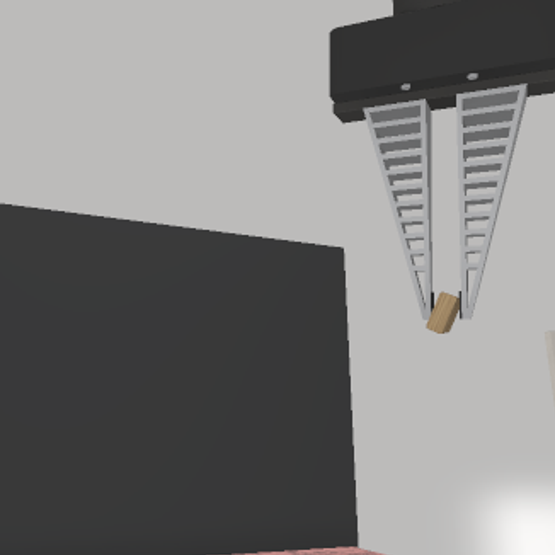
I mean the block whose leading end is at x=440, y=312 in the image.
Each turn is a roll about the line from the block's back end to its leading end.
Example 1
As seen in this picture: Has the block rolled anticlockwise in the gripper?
no
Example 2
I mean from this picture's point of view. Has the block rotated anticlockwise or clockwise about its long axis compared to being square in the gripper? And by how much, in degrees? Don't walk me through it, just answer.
clockwise, 23°
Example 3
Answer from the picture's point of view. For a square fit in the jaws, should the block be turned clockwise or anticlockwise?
anticlockwise
